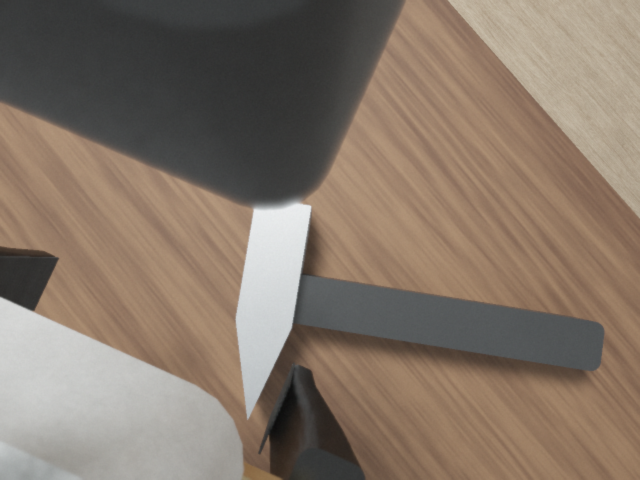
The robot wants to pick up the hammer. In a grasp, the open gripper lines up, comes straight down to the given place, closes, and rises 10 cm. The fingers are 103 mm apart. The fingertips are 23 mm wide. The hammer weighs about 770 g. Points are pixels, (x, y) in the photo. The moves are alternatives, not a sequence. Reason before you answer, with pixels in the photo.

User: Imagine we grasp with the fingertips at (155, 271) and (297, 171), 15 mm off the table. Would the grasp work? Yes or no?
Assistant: Way in: clear.
The fingers overlap it by 16 mm from their tips.
They meet a corner or a slope.
That's too steep for friction to hold.
Answer: No

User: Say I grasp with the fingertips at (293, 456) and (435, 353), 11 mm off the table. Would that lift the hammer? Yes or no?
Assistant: Way in: a finger hits the hammer at (429, 340).
Answer: No
